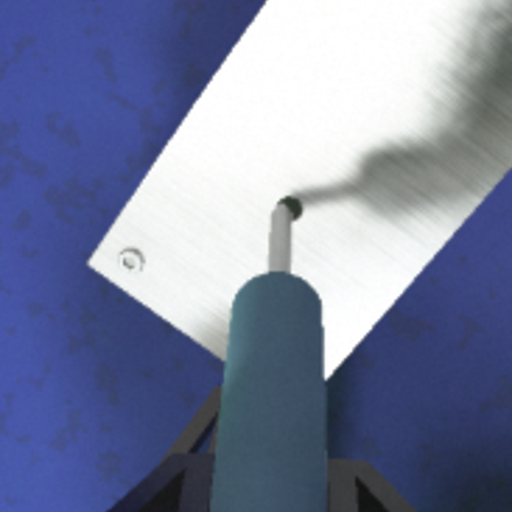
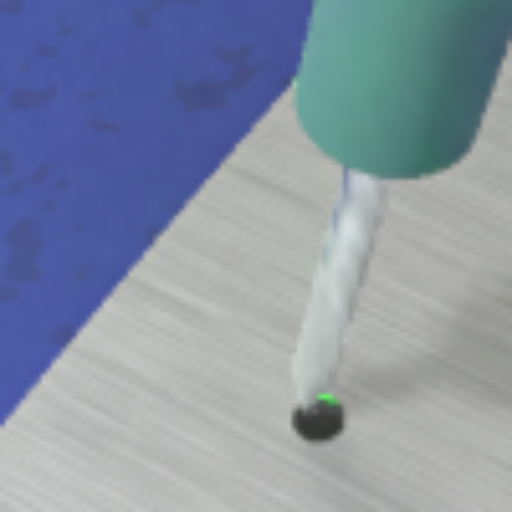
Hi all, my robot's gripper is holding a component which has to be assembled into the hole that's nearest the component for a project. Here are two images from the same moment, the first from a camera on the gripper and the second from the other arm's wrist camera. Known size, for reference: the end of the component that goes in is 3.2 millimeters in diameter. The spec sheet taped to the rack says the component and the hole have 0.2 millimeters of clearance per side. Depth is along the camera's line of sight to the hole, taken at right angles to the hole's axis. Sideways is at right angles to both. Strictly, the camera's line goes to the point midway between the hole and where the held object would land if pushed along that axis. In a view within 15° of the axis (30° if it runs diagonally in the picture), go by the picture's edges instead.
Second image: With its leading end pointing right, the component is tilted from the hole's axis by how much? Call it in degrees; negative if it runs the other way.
-12
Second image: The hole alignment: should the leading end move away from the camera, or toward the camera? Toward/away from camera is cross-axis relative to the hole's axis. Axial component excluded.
Toward
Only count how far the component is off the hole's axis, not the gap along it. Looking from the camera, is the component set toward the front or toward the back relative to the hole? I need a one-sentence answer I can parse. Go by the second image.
It is set toward the back.
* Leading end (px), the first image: (282, 203)
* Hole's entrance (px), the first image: (289, 209)
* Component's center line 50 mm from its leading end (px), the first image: (274, 377)
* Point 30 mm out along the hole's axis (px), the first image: (238, 298)
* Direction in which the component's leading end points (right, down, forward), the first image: [0.03, -0.56, 0.83]
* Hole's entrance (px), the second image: (319, 419)
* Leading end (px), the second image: (304, 408)
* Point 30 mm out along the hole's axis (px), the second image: (291, 159)
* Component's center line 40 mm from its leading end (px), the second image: (405, 44)
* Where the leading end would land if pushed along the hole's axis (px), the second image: (304, 410)
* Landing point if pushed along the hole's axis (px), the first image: (282, 203)
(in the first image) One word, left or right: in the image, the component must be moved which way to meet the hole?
right
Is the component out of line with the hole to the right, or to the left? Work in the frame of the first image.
left
